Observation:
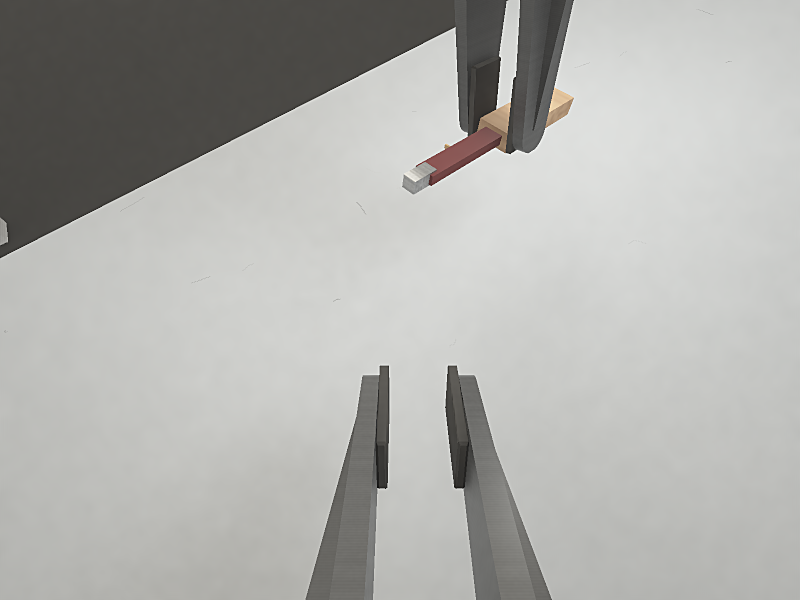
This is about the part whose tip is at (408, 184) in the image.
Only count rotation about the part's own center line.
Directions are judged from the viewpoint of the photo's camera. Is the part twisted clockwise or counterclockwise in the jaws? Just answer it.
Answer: clockwise
